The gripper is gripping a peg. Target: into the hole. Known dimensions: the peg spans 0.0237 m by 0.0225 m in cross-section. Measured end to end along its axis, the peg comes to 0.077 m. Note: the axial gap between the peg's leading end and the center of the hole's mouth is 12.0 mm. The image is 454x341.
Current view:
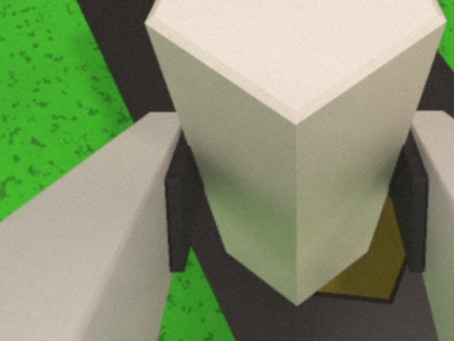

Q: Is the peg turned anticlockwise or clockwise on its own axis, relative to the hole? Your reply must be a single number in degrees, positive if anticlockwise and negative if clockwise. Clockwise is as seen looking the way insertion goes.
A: -29
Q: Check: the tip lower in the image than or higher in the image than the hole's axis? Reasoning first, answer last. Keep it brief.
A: Tip at (296, 229), hole at (350, 234)
Gap along the axis ≈ 12.0 mm
Pushed straight in, it lands at (305, 244)
Its miss has a component of 8.2 px toward the bottom of the picture
Scale that way ≈ 5.54 px/mm
Offset = 8.2 / 5.54 = 1.5 mm
Answer: Lower
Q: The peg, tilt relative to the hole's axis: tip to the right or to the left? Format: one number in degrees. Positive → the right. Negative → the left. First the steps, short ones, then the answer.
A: Tip at (296, 229)
50 mm back along its center line: (295, 112)
If it were straight, that would be at (234, 127)
The difference has a component of 60.4 px to the right
At about 8.8 px/mm, that's 60.4 / 8.8 = 6.9 mm
Its rear end leans asin(6.9 / 50) = 8° that way, so its tip points to the left
Answer: -8
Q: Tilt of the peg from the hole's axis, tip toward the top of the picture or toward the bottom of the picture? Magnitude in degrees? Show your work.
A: Tip at (296, 229)
50 mm back along its center line: (295, 112)
If it were straight, that would be at (234, 127)
The difference has a component of 13.7 px toward the top of the picture
At about 8.43 px/mm, that's 13.7 / 8.43 = 1.6 mm
Its rear end leans asin(1.6 / 50) = 2° that way, so its tip points toward the bottom of the picture
Answer: 2 degrees down
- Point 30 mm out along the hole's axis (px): (335, 189)
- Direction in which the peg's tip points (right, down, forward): [0.02, 0.51, 0.86]
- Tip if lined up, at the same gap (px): (345, 218)
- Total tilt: 8 degrees
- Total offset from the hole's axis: 8.5 mm
